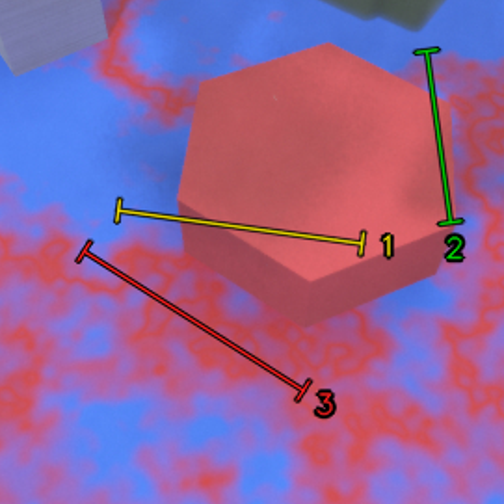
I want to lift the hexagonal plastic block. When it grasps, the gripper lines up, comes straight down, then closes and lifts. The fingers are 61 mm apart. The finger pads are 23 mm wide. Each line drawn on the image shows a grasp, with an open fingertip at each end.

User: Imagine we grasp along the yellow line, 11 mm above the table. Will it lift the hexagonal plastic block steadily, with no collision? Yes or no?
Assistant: No
